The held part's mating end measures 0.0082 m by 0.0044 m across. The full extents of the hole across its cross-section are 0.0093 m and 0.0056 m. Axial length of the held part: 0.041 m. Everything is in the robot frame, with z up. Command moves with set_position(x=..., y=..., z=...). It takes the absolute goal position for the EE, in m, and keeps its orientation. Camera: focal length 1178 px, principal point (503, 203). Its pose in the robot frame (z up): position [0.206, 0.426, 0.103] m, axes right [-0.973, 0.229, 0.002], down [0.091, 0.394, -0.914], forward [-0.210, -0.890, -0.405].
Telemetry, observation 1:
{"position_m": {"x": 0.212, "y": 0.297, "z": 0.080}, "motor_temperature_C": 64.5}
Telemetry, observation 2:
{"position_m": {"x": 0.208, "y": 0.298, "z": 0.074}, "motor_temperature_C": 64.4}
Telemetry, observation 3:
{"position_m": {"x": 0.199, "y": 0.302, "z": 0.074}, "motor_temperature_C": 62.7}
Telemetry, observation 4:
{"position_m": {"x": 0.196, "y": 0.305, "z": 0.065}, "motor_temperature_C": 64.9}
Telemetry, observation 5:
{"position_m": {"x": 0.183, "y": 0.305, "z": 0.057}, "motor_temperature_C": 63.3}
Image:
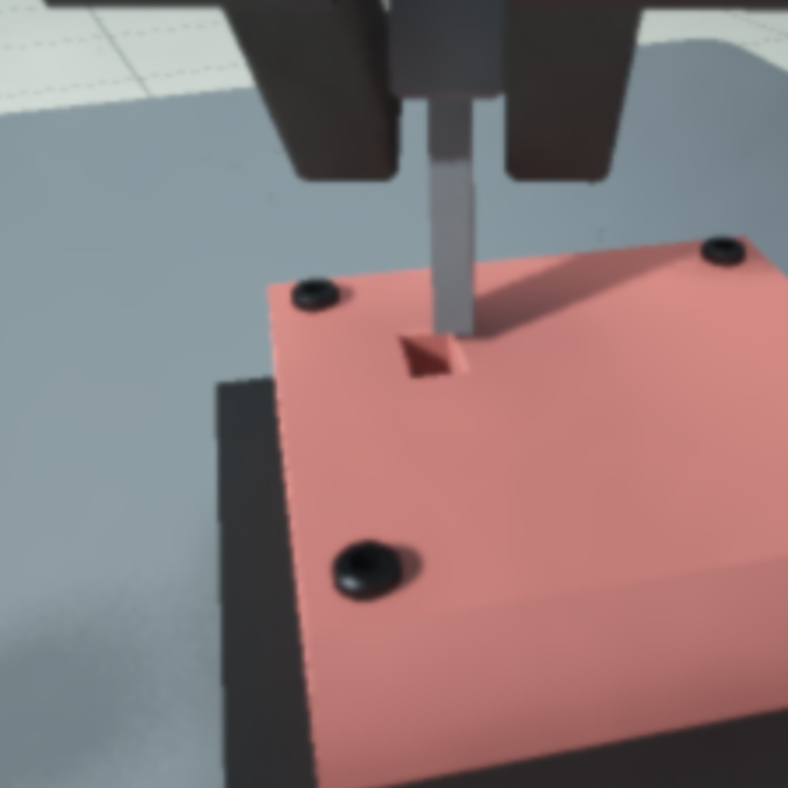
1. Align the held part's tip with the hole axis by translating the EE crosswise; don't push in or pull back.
set_position(x=0.186, y=0.309, z=0.057)
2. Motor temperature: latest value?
63.3 C
